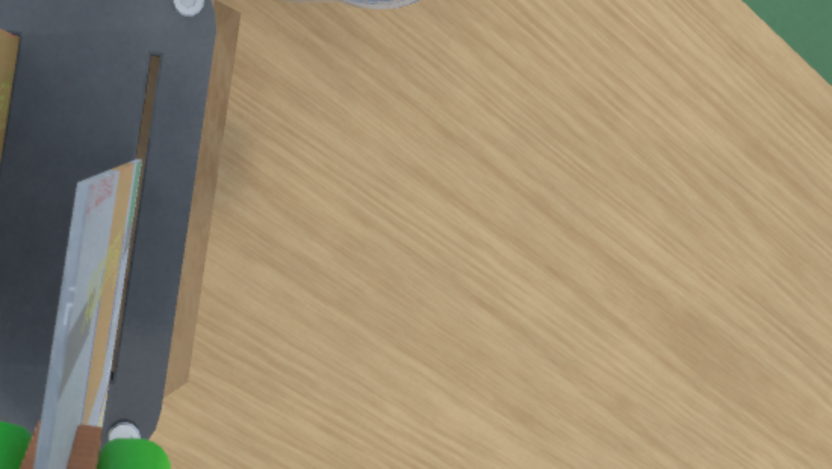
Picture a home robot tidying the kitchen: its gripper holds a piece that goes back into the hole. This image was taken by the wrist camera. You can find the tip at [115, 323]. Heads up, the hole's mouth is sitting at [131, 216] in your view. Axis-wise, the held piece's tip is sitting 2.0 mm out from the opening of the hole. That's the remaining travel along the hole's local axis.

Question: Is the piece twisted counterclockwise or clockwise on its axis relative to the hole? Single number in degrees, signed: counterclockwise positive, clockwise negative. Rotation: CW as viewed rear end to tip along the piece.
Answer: 0
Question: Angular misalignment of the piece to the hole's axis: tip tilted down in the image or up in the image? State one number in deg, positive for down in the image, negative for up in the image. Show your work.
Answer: Tip at [115, 323]
50 mm back along its center line: [81, 422]
If it were straight, that would be at [84, 441]
The difference has a component of 19.2 px up in the image
At about 9.58 px/mm, that's 19.2 / 9.58 = 2.0 mm
Its rear end leans asin(2.0 / 50) = 2° that way, so its tip points down in the image
Answer: 2
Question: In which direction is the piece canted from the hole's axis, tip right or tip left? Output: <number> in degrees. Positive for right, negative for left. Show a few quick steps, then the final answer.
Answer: Tip at [115, 323]
50 mm back along its center line: [81, 422]
If it were straight, that would be at [84, 441]
The difference has a component of 3.5 px left
At about 9.55 px/mm, that's 3.5 / 9.55 = 0.4 mm
Its rear end leans asin(0.4 / 50) = 0° that way
Answer: 0
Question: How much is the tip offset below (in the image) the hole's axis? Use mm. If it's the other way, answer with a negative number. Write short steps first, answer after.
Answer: Tip at [115, 323], hole at [131, 216]
Gap along the axis ≈ 2.0 mm
Pushed straight in, it lands at [115, 320]
Its miss has a component of 103.4 px down in the image
Scale that way ≈ 6.03 px/mm
Offset = 103.4 / 6.03 = 17.1 mm
Answer: 17.1
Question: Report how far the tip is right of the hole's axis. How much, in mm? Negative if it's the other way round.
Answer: -2.6
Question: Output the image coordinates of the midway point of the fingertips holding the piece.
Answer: [66, 455]
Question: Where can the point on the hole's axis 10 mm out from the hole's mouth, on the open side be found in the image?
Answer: [128, 224]
